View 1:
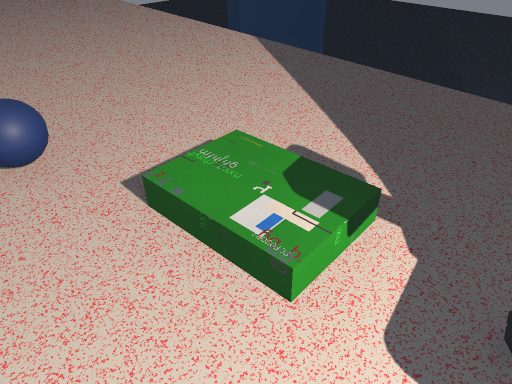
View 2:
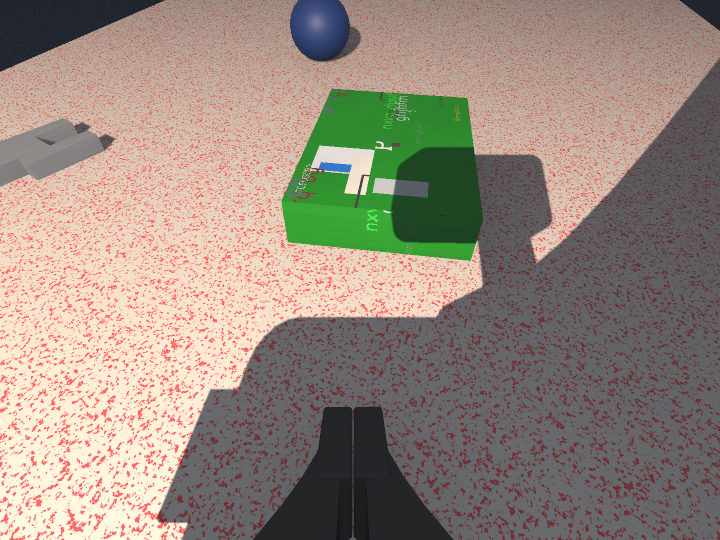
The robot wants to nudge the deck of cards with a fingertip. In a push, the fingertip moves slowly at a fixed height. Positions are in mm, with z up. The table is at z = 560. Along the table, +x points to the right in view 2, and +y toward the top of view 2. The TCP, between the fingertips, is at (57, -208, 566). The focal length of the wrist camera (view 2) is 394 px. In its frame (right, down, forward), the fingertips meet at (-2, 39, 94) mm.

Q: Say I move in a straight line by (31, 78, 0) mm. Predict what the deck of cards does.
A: It slides, and turns counterclockwise by about 10° (seen from above).
